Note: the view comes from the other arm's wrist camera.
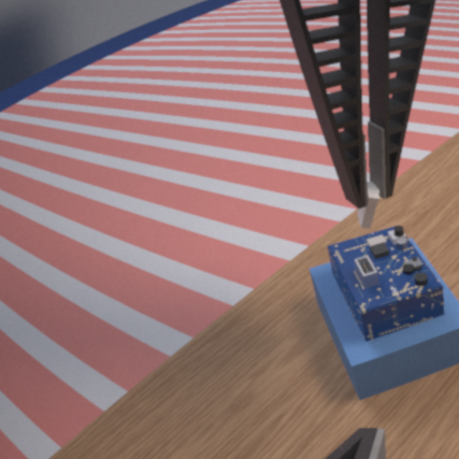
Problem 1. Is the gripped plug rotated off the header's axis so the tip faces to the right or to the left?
left
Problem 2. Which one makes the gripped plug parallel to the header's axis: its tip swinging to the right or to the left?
right
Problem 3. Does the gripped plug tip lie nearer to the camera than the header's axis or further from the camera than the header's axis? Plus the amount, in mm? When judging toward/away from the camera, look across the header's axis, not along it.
0.6 mm further
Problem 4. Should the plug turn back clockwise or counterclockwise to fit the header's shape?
counterclockwise
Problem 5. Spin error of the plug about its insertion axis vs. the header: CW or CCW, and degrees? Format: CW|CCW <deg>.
CW 10
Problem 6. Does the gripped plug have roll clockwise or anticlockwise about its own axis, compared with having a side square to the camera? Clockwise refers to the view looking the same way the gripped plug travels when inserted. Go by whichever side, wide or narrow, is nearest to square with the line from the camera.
anticlockwise
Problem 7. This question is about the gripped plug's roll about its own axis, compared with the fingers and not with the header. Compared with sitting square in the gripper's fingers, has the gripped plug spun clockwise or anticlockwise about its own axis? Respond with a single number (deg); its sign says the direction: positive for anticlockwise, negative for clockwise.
-26
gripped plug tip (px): (363, 221)
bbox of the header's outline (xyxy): [356, 256, 374, 274]
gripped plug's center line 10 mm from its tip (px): (367, 205)
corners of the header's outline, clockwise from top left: (356, 259), (366, 256), (374, 271), (364, 274)
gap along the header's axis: 29.2 mm
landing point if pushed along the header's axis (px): (369, 264)
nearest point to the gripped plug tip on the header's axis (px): (359, 222)
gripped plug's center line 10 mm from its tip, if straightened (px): (361, 204)
